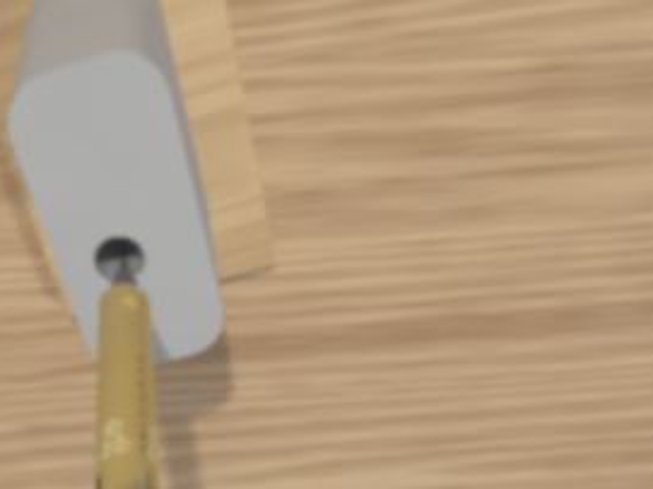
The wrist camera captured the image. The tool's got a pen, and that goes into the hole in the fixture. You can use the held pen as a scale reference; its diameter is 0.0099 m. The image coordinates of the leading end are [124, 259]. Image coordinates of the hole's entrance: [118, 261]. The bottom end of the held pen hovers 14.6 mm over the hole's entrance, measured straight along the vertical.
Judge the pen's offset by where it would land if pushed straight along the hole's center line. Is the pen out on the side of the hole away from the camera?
No

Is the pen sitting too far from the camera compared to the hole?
No

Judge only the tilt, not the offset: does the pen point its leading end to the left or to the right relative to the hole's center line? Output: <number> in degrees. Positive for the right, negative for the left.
0

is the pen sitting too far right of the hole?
yes

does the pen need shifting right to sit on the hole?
no

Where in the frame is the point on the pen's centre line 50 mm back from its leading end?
[126, 409]

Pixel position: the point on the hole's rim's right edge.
[143, 261]

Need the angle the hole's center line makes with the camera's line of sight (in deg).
29 degrees

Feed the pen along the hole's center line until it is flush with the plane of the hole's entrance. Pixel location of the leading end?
[123, 225]

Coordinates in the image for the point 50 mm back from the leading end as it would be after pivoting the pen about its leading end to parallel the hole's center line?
[126, 409]
